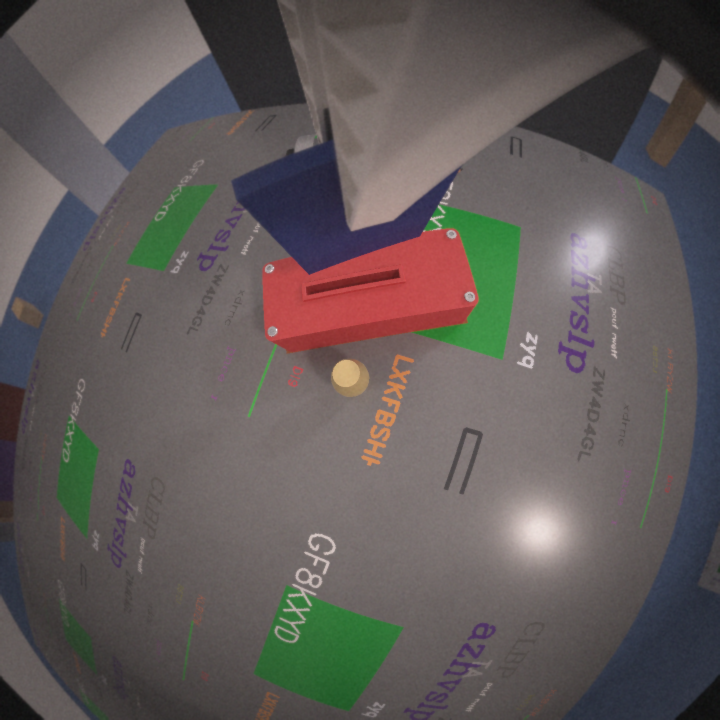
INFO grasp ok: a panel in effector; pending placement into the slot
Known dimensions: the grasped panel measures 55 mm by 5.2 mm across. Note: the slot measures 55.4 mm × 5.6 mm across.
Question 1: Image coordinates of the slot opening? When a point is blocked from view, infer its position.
(351, 281)
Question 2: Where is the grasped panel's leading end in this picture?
(363, 249)
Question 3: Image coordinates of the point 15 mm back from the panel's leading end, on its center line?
(363, 239)
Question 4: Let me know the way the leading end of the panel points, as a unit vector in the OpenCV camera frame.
[0.01, -0.08, 1.00]
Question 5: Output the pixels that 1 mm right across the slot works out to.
1.7
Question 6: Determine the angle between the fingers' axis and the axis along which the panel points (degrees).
16
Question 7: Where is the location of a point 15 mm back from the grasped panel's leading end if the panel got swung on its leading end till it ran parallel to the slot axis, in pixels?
(358, 231)
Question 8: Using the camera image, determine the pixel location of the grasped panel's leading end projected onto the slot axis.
(339, 250)
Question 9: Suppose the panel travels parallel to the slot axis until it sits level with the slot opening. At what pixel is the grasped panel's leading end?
(370, 281)
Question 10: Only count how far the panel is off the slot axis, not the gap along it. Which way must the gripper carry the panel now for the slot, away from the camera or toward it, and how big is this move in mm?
Away from the camera, 3.3 mm.
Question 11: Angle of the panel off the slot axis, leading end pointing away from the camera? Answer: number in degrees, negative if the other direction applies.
16
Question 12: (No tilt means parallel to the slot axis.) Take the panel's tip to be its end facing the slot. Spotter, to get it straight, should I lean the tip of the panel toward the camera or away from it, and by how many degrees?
Toward the camera, 16°
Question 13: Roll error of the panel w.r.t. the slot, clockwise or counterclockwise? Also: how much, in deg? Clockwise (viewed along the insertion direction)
11° counterclockwise
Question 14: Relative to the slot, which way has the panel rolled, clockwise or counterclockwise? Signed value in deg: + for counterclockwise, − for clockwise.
11
